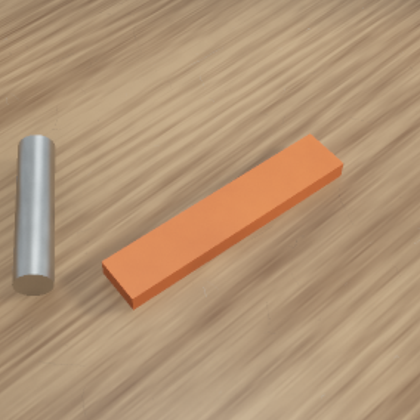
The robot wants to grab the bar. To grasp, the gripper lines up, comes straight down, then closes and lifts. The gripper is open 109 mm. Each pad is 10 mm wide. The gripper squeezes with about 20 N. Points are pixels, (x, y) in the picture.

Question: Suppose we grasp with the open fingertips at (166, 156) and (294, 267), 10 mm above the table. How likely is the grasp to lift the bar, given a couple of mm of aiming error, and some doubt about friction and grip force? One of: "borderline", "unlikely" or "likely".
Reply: borderline
